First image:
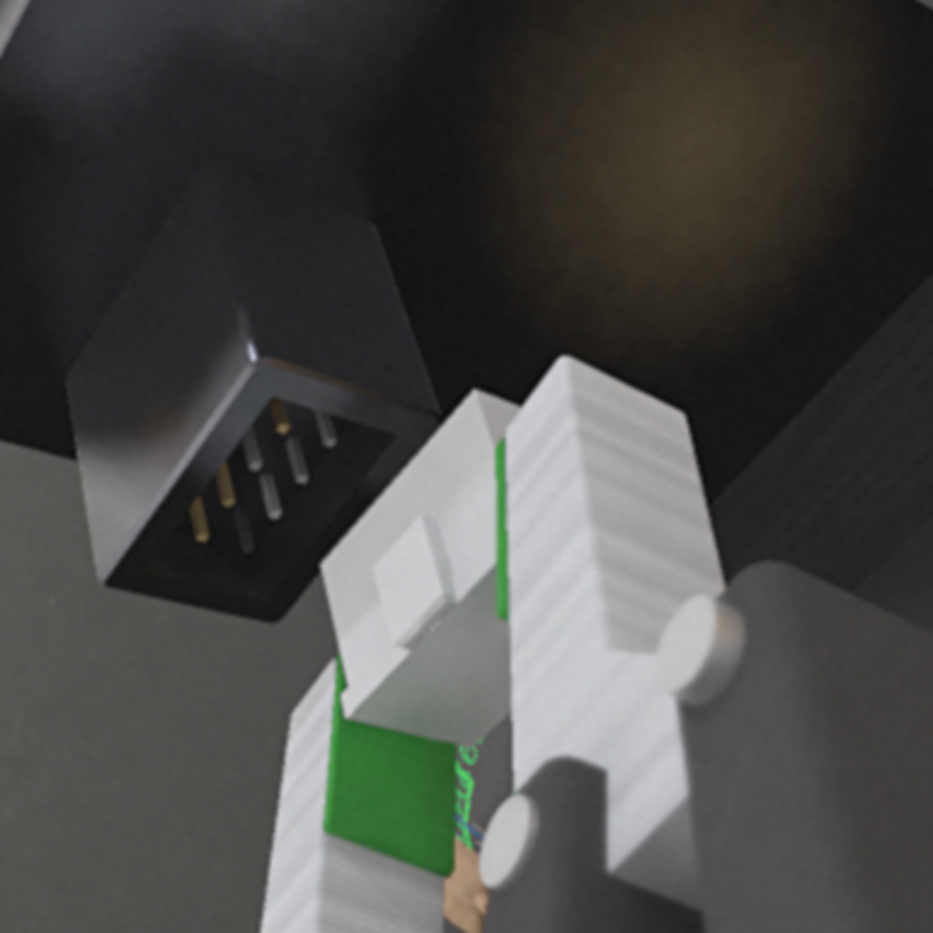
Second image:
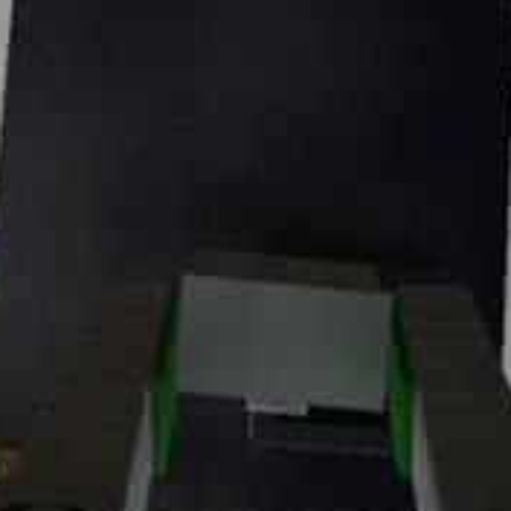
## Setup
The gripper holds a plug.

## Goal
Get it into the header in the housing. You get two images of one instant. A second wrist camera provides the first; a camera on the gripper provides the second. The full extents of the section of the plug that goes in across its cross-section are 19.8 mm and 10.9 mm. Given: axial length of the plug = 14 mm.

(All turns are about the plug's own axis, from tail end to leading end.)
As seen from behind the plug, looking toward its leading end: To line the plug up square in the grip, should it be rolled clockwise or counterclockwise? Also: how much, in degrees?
5° counterclockwise

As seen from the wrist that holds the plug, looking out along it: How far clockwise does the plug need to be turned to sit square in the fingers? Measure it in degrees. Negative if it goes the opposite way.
-5

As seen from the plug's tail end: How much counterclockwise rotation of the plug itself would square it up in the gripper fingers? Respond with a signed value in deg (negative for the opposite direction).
+5
